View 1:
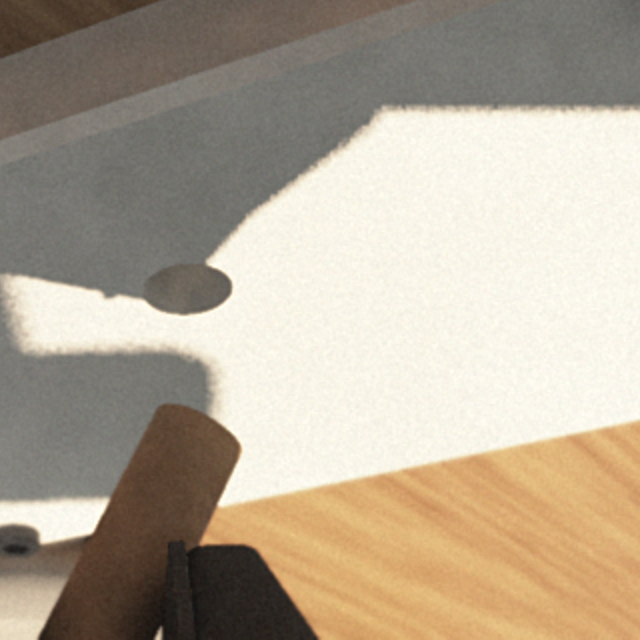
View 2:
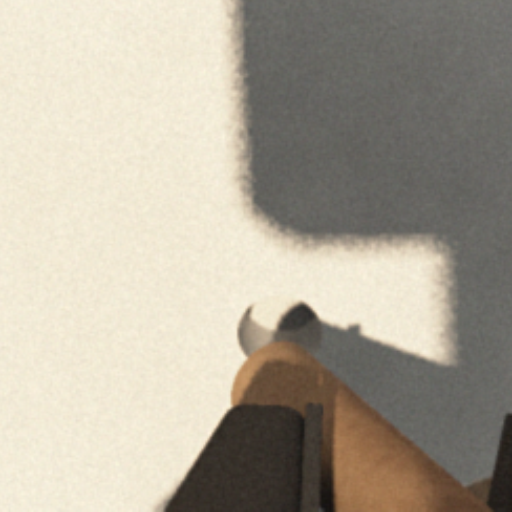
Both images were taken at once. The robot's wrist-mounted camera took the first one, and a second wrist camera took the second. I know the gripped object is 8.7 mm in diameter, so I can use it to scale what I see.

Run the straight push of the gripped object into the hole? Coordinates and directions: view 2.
Not yet. Tilt the gripped object's rear end 29° left and 7° away from the camera, pivoting on its tip. Shift the gripped object 2.7 mm away from the camera. Then guide it straight in.
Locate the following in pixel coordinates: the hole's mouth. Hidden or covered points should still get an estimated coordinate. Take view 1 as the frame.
(187, 290)
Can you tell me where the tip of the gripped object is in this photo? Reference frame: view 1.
(198, 431)
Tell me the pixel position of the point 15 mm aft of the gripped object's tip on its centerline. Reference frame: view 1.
(126, 577)
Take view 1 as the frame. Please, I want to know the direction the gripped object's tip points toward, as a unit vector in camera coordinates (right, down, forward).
[0.48, -0.73, 0.49]
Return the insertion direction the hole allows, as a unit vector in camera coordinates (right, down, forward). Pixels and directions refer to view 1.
[0.00, -0.76, 0.65]
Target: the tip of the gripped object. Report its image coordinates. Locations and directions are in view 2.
(273, 386)
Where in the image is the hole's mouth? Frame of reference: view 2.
(280, 333)
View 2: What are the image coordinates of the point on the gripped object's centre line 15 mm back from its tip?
(354, 463)
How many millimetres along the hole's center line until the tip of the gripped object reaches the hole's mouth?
13.9 mm
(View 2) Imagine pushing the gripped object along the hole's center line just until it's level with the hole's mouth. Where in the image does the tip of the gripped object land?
(279, 310)
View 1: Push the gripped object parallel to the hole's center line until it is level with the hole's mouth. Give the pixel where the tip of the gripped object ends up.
(187, 306)
